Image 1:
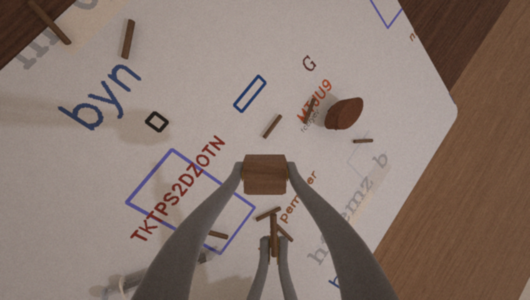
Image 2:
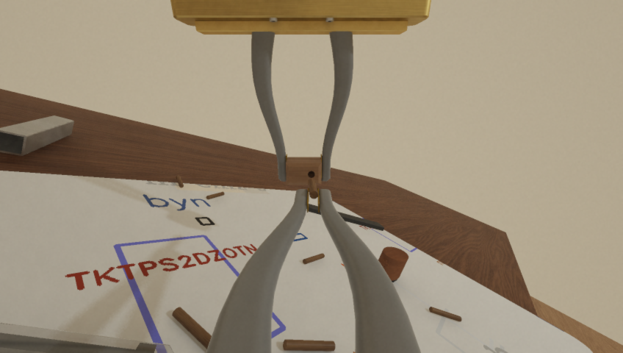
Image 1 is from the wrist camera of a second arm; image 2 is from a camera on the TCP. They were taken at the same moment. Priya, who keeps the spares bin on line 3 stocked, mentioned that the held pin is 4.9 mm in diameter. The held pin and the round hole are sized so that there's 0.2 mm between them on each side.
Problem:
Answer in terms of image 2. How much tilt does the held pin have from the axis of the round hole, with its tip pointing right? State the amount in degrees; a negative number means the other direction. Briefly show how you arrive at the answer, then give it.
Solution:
Tip at (311, 181)
30 mm back along its center line: (313, 194)
If it were straight, that would be at (312, 198)
The difference has a component of 2.0 px right
At about 1.85 px/mm, that's 2.0 / 1.85 = 1.1 mm
Its rear end leans asin(1.1 / 30) = 2° that way, so its tip points left
Answer: -2
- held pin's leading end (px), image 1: (273, 214)
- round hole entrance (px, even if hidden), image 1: (273, 191)
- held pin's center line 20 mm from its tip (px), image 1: (274, 241)
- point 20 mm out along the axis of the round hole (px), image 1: (273, 218)
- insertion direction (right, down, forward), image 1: [0.00, -0.97, -0.23]
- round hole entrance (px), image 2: (311, 174)
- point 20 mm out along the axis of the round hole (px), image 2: (311, 183)
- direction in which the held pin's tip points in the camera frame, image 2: [-0.04, -0.20, 0.98]
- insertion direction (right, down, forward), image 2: [-0.01, -0.29, 0.96]
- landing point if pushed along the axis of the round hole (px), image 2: (311, 174)
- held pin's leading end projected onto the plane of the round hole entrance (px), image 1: (273, 191)

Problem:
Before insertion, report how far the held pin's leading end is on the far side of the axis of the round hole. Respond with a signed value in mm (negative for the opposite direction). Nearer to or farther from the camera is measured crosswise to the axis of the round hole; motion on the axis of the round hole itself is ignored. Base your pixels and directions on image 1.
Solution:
0.0

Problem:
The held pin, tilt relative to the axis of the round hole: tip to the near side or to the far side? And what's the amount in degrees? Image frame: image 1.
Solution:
5° to the far side

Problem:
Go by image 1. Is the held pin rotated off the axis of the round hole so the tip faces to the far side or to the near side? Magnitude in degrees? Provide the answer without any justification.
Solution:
5° to the far side
